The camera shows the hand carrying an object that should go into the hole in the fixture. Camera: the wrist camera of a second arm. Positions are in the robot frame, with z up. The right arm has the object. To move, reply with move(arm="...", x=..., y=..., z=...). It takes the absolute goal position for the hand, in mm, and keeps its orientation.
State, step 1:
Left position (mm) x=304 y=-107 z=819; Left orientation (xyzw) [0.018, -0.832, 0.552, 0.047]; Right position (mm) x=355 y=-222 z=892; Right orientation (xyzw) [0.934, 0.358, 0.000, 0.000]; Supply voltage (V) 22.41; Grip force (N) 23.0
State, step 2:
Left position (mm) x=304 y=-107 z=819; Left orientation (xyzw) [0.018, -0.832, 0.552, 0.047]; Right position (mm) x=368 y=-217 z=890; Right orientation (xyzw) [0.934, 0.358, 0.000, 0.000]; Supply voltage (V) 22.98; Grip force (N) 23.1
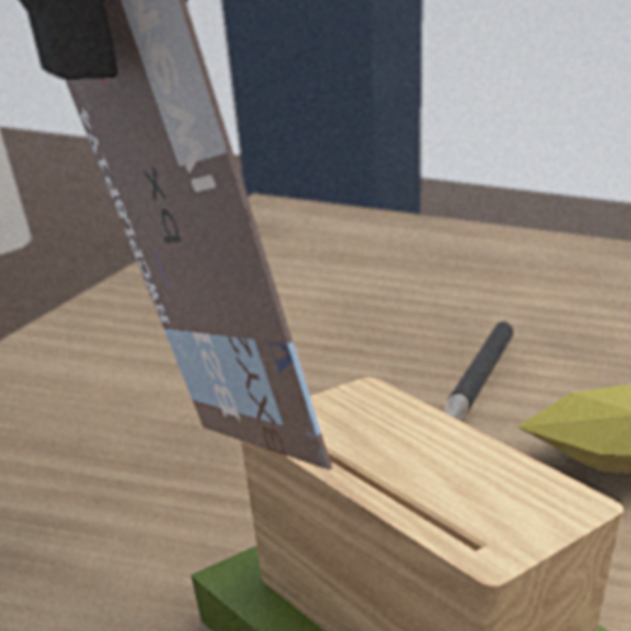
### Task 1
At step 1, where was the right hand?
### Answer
x=355 y=-222 z=892
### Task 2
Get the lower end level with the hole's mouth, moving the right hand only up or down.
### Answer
move(arm="right", x=368, y=-217, z=881)
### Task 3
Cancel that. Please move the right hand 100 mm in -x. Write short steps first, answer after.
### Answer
Now at x=368 y=-217 z=890
Move by x=-100 y=0 z=0
x: 368 - 100 = 268
y: -217 + 0 = -217
z: 890 + 0 = 890
Answer: move(arm="right", x=268, y=-217, z=890)
